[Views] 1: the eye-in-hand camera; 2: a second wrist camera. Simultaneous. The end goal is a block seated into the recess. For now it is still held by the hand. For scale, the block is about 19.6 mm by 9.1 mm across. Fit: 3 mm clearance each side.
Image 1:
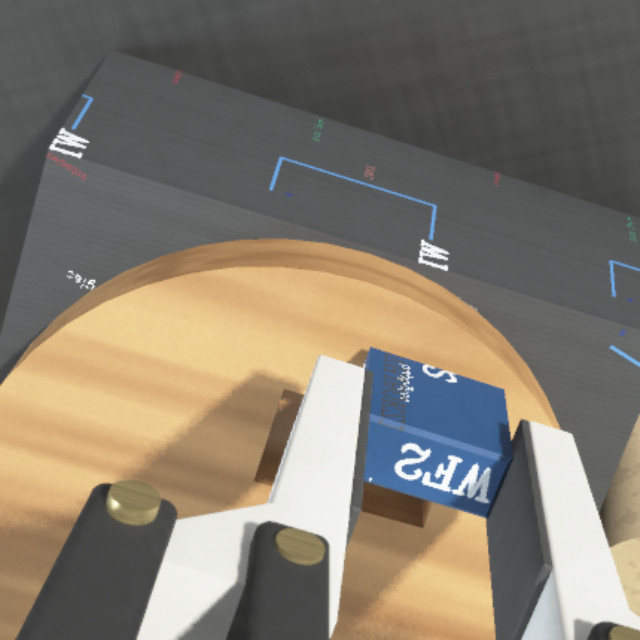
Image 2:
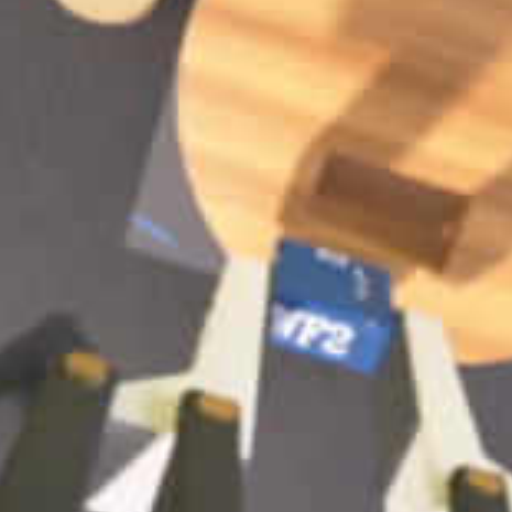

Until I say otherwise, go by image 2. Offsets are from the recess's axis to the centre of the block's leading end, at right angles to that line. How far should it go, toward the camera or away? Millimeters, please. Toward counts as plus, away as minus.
+10.4 mm
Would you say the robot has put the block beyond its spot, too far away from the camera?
Yes
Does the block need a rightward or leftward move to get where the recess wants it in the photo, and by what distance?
Rightward, 10.5 mm
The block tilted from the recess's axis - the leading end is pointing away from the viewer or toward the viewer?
Away
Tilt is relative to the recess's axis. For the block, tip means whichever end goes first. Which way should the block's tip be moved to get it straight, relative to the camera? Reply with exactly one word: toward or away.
toward
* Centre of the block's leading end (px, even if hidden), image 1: (426, 394)
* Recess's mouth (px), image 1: (354, 459)
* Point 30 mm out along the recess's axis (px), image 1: (348, 576)
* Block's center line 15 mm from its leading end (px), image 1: (426, 446)
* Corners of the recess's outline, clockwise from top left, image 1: (283, 388), (456, 438), (423, 528), (253, 481)
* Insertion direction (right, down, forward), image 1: [-0.05, -0.28, 0.96]
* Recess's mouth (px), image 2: (386, 214)
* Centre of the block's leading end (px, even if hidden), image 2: (324, 275)
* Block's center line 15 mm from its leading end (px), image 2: (324, 316)
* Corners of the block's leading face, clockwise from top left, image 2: (279, 238), (383, 271), (367, 310), (265, 278)
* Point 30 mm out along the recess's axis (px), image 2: (393, 301)
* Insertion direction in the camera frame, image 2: [0.01, -0.34, 0.94]
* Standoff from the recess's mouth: 1.5 mm
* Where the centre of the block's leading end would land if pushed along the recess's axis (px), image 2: (324, 271)
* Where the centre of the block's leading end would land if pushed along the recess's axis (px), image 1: (426, 389)
